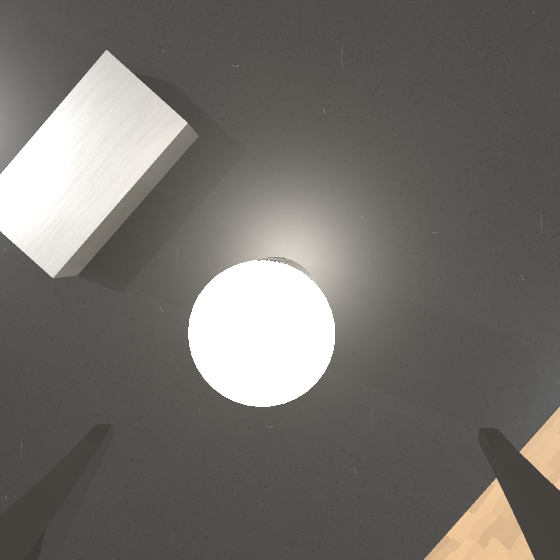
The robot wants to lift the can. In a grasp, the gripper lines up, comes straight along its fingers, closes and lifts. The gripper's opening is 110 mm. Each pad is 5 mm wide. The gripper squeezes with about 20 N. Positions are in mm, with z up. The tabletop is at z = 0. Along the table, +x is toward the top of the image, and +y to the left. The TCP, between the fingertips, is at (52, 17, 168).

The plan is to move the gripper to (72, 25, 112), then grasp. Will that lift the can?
Yes

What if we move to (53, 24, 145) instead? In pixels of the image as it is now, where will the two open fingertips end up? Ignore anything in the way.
(116, 407) and (437, 410)

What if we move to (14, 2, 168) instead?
(165, 552) and (527, 558)

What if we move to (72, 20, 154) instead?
(118, 355) and (457, 357)
